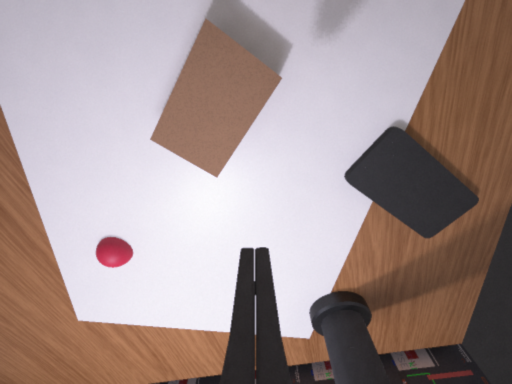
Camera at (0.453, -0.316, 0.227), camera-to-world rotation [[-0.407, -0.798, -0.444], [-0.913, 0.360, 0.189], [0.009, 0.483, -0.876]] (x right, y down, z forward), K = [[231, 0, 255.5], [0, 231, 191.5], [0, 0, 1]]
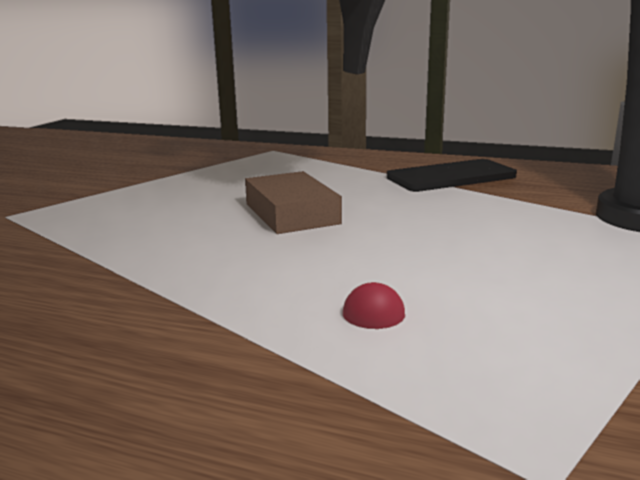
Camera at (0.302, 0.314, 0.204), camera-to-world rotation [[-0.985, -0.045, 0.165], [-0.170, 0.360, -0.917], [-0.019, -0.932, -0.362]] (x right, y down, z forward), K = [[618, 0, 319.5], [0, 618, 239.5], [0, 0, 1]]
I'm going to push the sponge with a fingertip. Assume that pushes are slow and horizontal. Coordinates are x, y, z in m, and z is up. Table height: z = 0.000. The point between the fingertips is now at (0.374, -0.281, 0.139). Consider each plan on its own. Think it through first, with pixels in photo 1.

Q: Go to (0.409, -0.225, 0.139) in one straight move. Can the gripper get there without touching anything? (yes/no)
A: Path of the gripper's tip: (254, 256) to (122, 243)
Height above the table: 0.139 m to 0.139 m
Nothing is in the way.
Answer: yes

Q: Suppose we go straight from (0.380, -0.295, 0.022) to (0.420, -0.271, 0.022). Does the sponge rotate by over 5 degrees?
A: Center of mass: (214, 107)
Path: (265, 155) to (221, 127)
Looking along the push, its line passes 0.010 m left of the center of mass.
Pushing on the left turns it clockwise.
Answer: Yes.

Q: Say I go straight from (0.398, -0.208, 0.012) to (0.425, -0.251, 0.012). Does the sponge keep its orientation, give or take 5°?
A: Center of mass: (214, 107)
Path: (178, 171) to (201, 129)
Looking along the push, its line passes 0.001 m left of the center of mass.
That leaves almost no lever to turn it.
Answer: Yes
